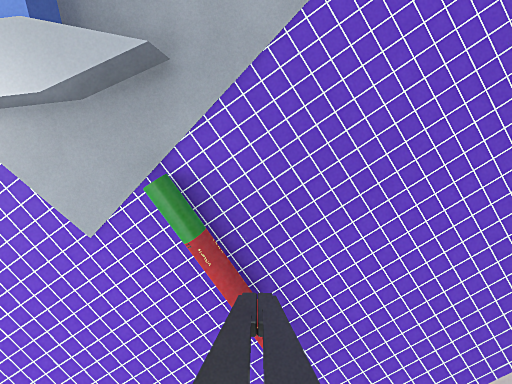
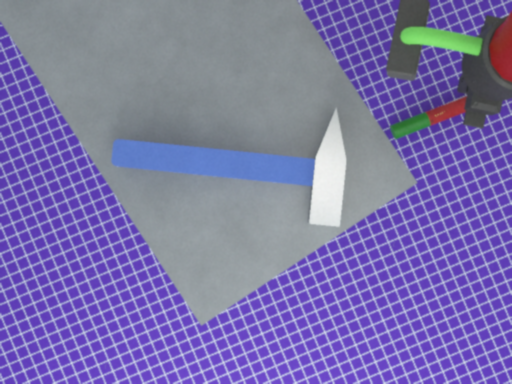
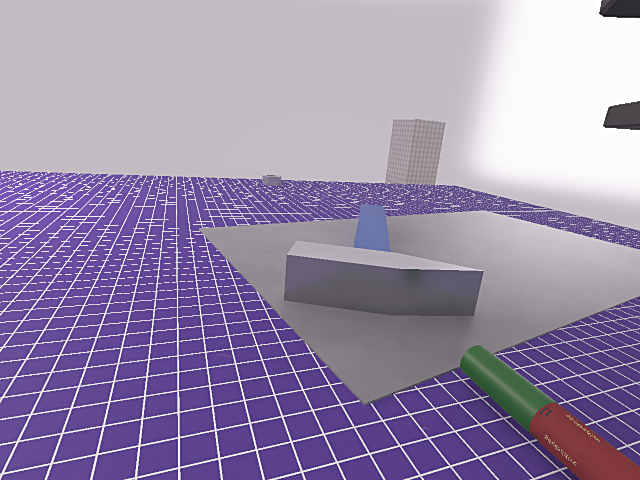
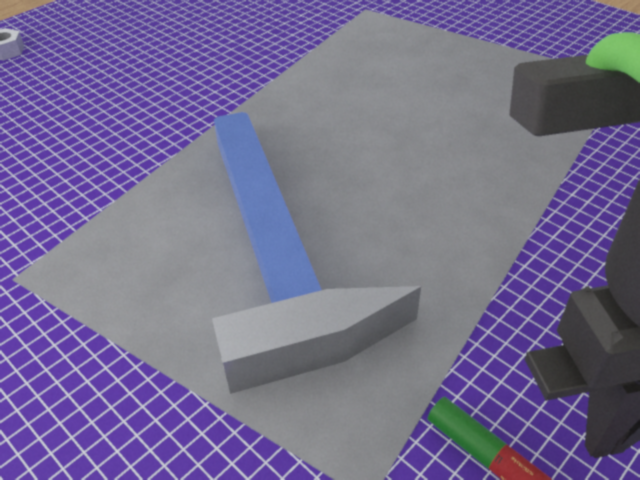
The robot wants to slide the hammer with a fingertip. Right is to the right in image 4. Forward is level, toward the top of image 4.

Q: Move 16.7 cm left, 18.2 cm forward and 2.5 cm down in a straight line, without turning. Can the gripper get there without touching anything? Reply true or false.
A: false
